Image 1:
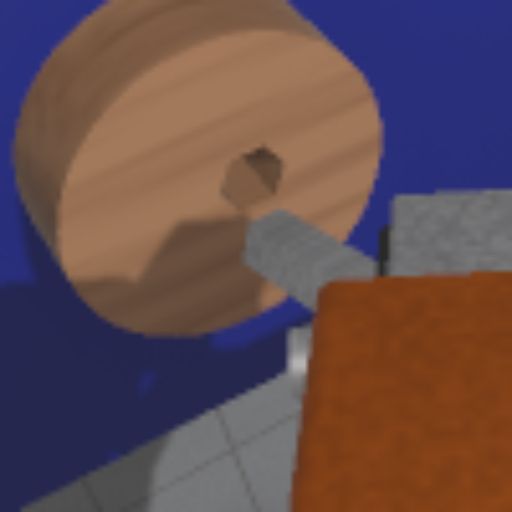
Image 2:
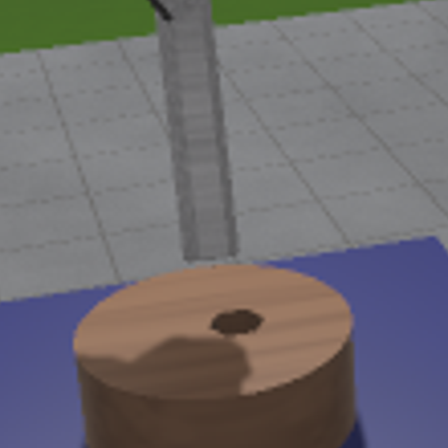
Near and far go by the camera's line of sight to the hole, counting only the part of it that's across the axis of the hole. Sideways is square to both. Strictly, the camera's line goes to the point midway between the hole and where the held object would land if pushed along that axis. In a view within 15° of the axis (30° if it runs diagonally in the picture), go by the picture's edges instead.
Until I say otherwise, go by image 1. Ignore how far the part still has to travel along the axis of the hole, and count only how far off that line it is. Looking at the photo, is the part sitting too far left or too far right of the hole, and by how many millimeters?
Too far left, 3.0 mm

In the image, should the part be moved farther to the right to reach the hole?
Yes

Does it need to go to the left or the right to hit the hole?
right

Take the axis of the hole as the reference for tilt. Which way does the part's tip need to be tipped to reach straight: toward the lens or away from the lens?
Toward the lens, by 20°.
